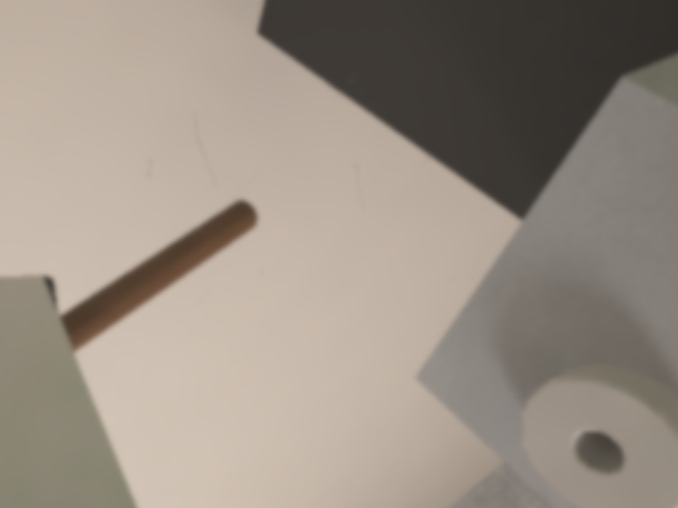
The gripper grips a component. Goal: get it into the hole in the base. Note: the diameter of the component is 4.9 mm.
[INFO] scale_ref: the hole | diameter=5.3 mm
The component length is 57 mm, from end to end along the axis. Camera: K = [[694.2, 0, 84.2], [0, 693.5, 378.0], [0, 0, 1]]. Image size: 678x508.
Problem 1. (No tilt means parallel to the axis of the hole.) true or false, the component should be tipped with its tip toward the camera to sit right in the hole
true
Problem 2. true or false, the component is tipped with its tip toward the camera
false
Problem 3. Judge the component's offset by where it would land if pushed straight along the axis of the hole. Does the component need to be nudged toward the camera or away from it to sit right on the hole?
Toward it
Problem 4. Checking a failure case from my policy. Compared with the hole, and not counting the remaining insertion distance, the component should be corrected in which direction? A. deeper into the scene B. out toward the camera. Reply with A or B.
B
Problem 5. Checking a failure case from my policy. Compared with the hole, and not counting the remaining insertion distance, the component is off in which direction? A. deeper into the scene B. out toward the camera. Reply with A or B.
A
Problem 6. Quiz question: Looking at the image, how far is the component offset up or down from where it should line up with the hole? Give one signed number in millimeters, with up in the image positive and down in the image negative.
+47.5 mm
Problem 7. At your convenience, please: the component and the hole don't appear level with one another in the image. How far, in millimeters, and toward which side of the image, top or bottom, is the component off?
Toward the top, 47.5 mm
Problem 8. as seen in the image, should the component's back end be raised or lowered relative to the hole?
it should be raised.
